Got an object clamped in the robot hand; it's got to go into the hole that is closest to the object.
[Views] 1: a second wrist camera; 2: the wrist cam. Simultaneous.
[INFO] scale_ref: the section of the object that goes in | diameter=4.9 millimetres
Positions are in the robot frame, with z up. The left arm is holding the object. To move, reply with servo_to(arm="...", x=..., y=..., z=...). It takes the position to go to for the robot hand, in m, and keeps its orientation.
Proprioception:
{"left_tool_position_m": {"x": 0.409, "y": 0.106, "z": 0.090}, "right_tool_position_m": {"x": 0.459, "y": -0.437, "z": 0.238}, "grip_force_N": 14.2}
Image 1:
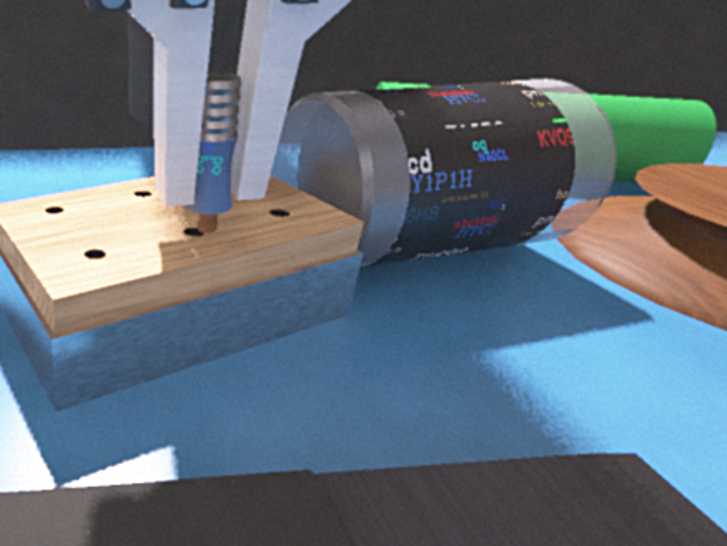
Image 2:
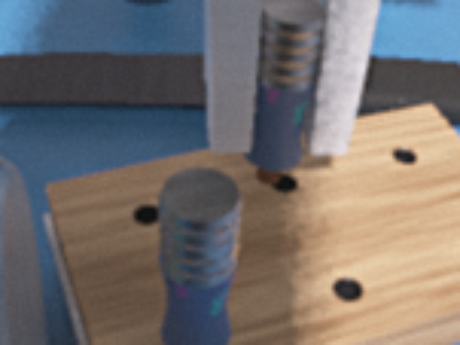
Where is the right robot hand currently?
{"x": 0.459, "y": -0.437, "z": 0.238}

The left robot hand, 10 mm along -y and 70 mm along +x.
servo_to(arm="left", x=0.479, y=0.096, z=0.090)

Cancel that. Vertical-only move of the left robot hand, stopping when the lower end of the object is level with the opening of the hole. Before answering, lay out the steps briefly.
Now at {"x": 0.409, "y": 0.106, "z": 0.090}
Move by {"x": 0.000, "y": 0.000, "z": -0.001}
x: 0.409 + 0.000 = 0.409
y: 0.106 + 0.000 = 0.106
z: 0.090 - 0.001 = 0.089
So: servo_to(arm="left", x=0.409, y=0.106, z=0.089)
